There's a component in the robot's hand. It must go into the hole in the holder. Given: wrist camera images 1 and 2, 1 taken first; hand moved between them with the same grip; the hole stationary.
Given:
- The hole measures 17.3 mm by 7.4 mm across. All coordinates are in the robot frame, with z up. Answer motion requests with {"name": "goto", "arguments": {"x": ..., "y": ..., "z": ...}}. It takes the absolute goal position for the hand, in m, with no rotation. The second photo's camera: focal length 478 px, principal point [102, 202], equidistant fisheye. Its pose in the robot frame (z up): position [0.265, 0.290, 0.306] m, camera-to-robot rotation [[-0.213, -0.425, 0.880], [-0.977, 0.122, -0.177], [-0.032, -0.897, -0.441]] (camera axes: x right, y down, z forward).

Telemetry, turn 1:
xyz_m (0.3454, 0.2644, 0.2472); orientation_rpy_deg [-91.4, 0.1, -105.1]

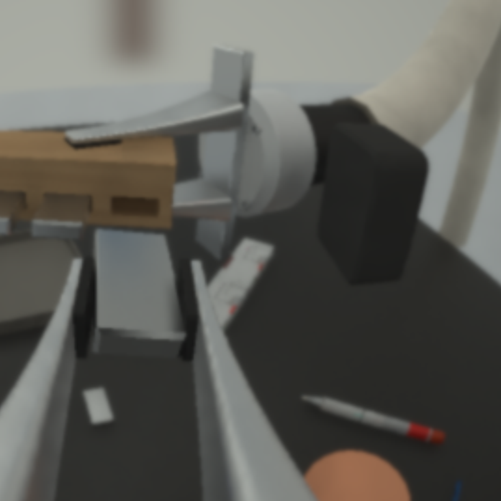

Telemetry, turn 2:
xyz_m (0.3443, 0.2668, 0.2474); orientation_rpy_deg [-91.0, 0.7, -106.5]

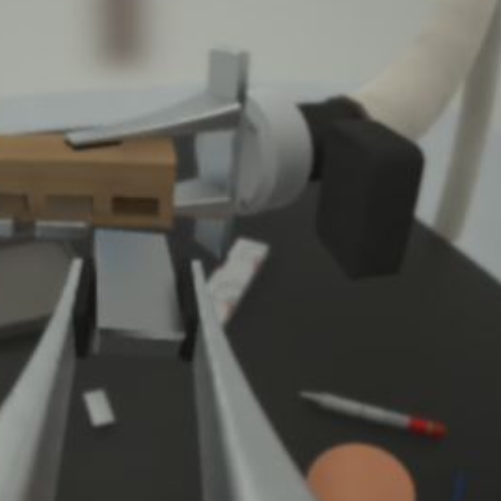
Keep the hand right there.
{"name": "goto", "arguments": {"x": 0.3443, "y": 0.2668, "z": 0.2474}}
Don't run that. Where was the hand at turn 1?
(0.3454, 0.2644, 0.2472)
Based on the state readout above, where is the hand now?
(0.3443, 0.2668, 0.2474)
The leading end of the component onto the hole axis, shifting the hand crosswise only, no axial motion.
{"name": "goto", "arguments": {"x": 0.3435, "y": 0.2658, "z": 0.2307}}
